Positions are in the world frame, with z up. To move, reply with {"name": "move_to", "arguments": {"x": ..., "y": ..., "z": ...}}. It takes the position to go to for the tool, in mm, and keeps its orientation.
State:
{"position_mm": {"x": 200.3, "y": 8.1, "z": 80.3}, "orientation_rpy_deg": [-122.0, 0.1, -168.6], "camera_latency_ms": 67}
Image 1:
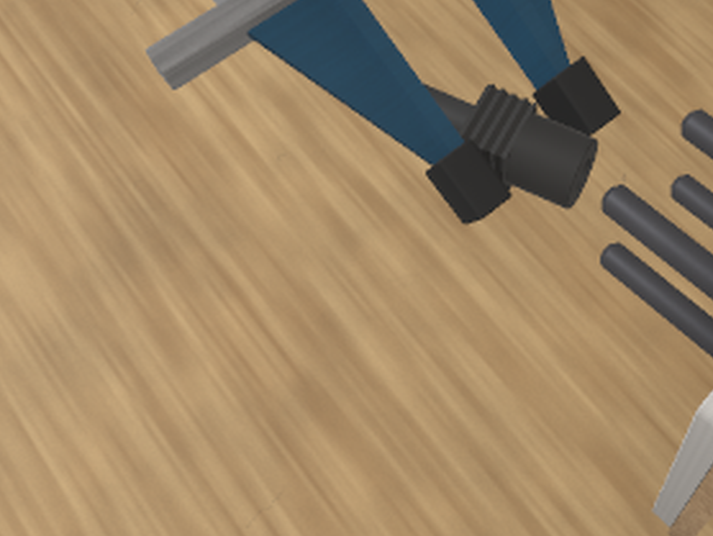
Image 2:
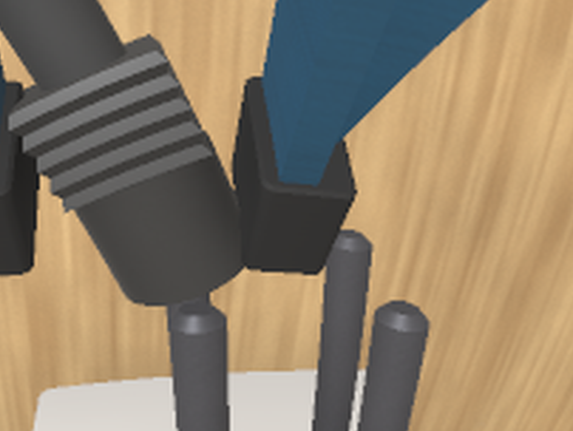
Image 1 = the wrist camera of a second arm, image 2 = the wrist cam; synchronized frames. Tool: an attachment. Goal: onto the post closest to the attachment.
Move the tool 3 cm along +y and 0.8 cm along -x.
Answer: {"name": "move_to", "arguments": {"x": 192.3, "y": 38.1, "z": 80.3}}
